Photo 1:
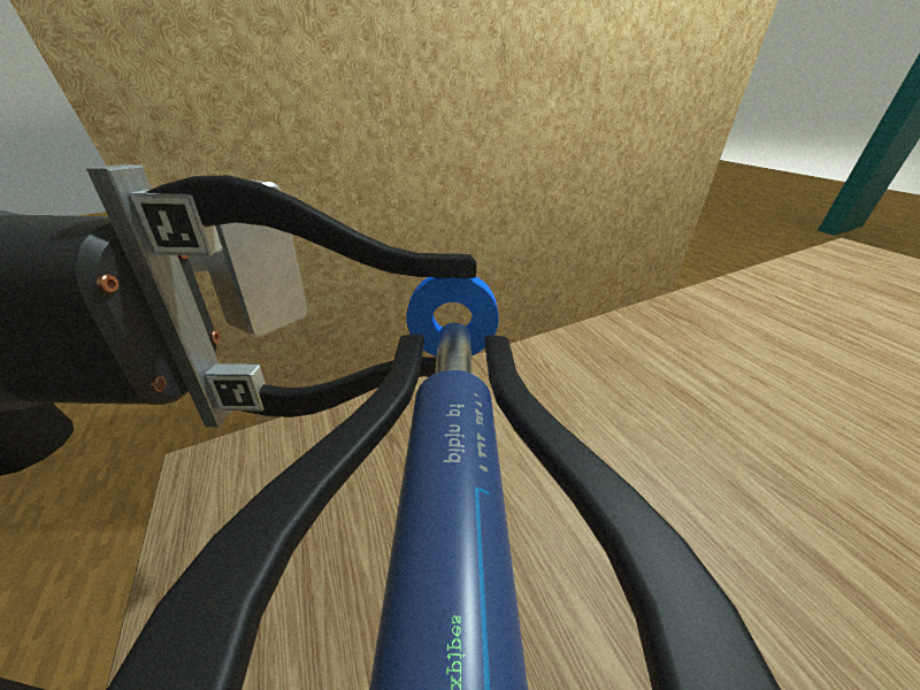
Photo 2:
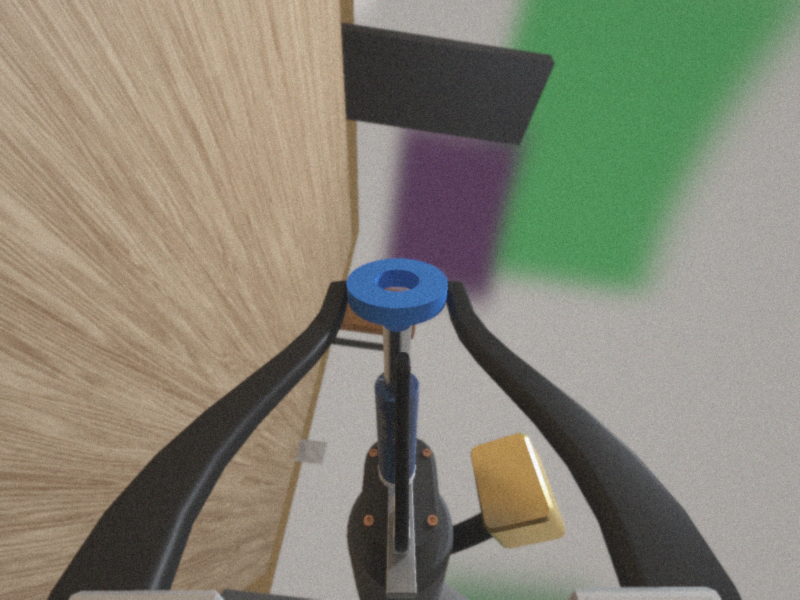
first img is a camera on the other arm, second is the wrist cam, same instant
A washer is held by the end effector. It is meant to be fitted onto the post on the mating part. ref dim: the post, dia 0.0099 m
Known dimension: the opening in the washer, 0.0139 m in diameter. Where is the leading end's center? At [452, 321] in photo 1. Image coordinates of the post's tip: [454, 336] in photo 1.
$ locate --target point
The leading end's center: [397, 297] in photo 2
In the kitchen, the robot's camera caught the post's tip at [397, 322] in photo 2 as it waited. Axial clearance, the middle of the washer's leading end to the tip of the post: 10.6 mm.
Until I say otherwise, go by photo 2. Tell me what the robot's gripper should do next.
It's lined up and straight, so slide it straight on.
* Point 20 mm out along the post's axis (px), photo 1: [454, 309]
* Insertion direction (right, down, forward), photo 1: [0.01, 0.51, -0.86]
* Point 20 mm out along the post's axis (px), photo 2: [397, 270]
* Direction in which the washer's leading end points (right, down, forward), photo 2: [-0.01, 0.84, 0.54]
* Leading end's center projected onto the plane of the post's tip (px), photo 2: [397, 323]
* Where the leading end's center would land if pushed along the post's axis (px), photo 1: [452, 336]

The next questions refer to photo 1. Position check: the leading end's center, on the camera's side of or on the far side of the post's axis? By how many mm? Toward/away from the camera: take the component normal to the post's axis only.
0.0 mm

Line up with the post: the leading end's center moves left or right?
Right

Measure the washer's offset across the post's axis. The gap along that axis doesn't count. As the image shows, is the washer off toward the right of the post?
No
